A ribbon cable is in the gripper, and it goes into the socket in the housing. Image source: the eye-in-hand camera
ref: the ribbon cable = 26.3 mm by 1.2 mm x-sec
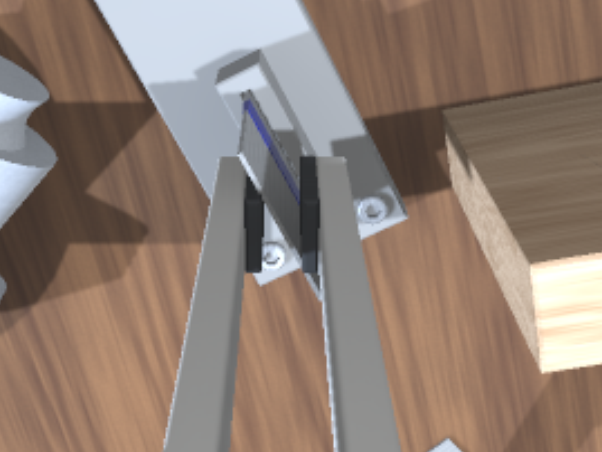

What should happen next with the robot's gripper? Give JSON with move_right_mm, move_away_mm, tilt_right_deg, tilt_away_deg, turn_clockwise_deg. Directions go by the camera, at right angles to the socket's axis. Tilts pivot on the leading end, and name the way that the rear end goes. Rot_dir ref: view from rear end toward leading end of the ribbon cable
{"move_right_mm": -0.2, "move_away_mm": 0.2, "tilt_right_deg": 0, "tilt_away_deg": 0, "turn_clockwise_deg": 0}

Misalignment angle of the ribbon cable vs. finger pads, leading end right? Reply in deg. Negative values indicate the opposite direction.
0

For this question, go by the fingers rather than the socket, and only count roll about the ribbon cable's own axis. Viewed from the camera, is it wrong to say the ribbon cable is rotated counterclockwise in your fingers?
No
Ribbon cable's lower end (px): (281, 157)
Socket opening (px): (280, 156)
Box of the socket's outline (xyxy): [241, 89, 318, 220]
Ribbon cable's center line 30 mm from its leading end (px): (281, 226)
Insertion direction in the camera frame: [0.00, -0.32, 0.95]
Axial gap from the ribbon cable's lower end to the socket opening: 0.9 mm
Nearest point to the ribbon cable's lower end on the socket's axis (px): (280, 158)
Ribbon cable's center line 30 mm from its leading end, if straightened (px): (281, 226)
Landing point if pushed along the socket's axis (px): (281, 155)
